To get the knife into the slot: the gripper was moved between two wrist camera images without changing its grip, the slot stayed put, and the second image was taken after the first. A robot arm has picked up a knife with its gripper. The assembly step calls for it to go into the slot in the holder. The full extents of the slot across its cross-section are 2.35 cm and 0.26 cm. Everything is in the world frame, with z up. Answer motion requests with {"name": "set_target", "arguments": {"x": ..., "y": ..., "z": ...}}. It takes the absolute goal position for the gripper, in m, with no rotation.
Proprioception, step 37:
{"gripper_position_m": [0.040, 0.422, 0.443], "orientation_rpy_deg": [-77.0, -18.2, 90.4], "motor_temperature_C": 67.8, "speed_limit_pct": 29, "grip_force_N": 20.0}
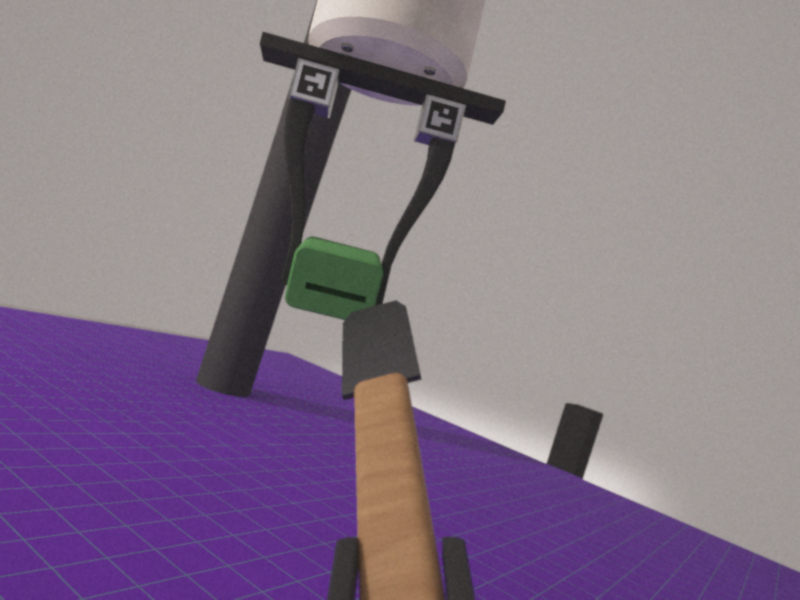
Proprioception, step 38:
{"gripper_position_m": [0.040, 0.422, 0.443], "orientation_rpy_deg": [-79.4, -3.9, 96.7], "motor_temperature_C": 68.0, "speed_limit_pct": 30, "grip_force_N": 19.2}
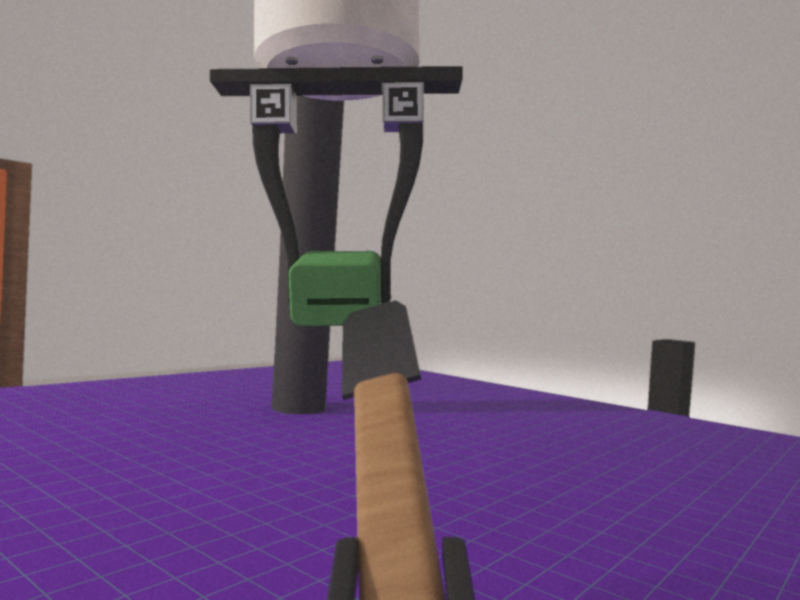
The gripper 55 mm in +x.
{"name": "set_target", "arguments": {"x": 0.095, "y": 0.422, "z": 0.443}}
